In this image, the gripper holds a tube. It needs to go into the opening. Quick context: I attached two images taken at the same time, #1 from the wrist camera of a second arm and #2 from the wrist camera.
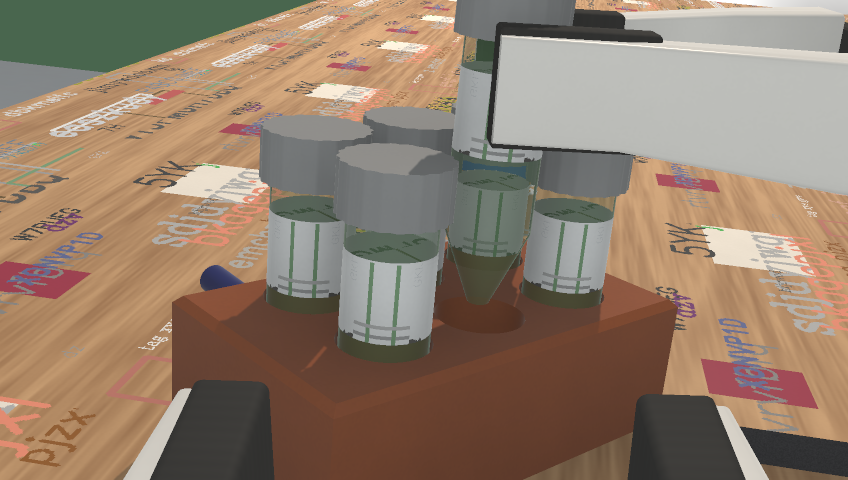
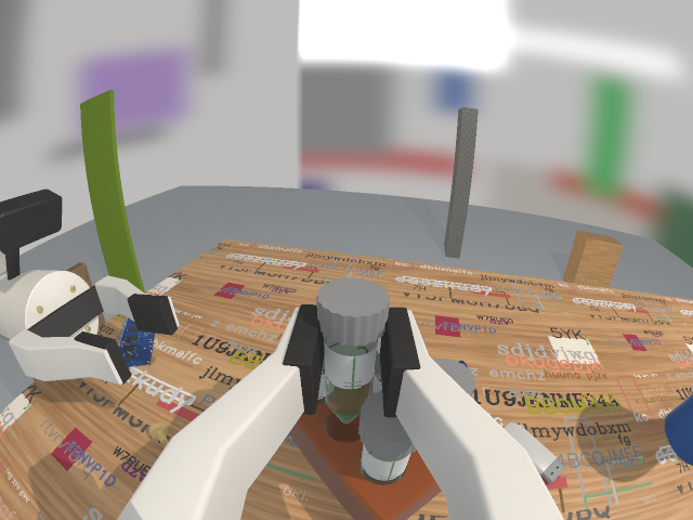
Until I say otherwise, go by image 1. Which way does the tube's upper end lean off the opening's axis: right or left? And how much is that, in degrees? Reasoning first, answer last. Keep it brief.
Lower end at [477, 300]
50 mm back along its center line: [505, 80]
If it were straight, that would be at [501, 81]
The difference has a component of 4.1 px right
At about 4.77 px/mm, that's 4.1 / 4.77 = 0.9 mm
Its upper end leans asin(0.9 / 50) = 1° that way, so its lower end points left
Answer: right, 1°
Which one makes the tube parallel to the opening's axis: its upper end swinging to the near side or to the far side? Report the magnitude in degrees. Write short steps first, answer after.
Lower end at [477, 300]
50 mm back along its center line: [505, 80]
If it were straight, that would be at [501, 81]
The difference has a component of 0.5 px to the far side
At about 0.81 px/mm, that's 0.5 / 0.81 = 0.6 mm
Its upper end leans asin(0.6 / 50) = 1° that way, so its lower end points to the near side
Answer: near side, 1°
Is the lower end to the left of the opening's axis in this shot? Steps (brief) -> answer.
Lower end at [477, 300], opening at [479, 314]
Gap along the axis ≈ 3.3 mm
Pushed straight in, it lands at [476, 314]
Its miss has a component of 3.4 px left
Scale that way ≈ 4.41 px/mm
Offset = 3.4 / 4.41 = 0.8 mm
Answer: yes
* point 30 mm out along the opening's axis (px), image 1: [493, 187]
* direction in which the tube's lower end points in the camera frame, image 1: [-0.10, 0.94, 0.31]
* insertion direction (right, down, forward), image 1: [-0.08, 0.94, 0.33]
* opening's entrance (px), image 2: [346, 424]
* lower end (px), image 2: [346, 419]
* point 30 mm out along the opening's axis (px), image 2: [347, 384]
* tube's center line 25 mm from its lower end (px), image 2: [348, 386]
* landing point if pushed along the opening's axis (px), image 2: [346, 423]
